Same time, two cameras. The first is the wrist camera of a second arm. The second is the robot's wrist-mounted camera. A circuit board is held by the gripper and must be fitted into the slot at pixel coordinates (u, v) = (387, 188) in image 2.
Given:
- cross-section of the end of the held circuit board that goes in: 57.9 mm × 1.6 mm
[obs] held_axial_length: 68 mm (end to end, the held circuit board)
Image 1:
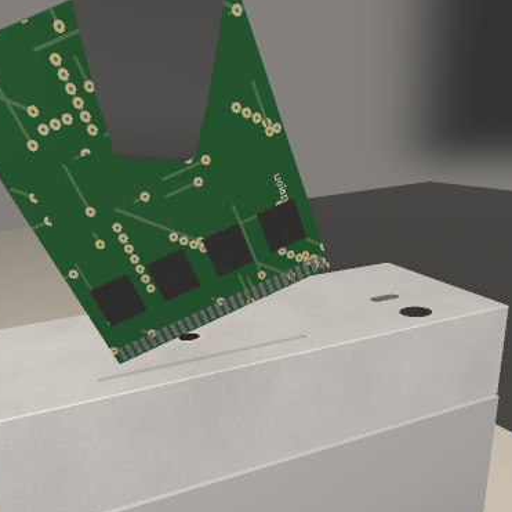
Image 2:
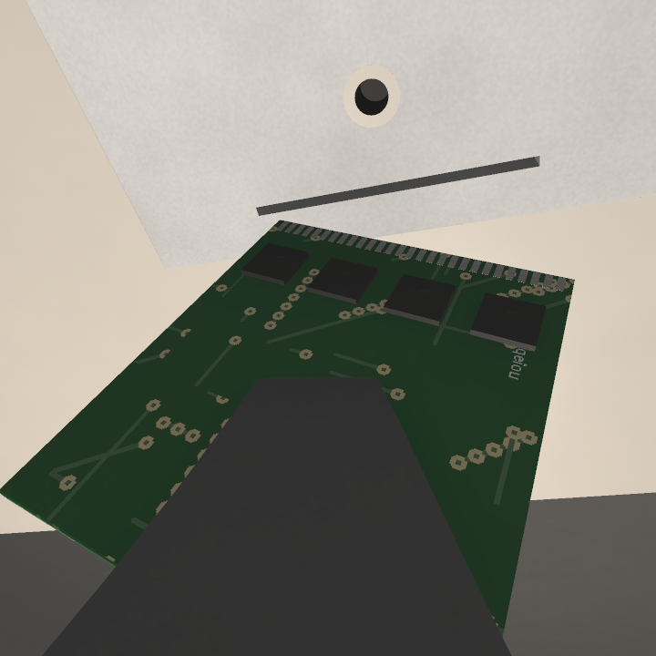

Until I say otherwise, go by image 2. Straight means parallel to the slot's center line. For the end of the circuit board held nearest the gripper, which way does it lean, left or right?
left

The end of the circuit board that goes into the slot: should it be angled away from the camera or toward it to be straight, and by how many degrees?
Away from the camera, 6°

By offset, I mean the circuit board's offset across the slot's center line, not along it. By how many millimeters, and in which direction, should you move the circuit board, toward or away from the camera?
7 mm toward the camera

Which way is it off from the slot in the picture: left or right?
Right

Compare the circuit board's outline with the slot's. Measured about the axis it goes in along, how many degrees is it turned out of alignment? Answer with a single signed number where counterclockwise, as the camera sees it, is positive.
-11 degrees

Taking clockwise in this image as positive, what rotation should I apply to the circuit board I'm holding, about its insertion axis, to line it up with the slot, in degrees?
-11°

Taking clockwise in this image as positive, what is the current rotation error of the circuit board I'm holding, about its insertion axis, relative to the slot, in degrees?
+11°
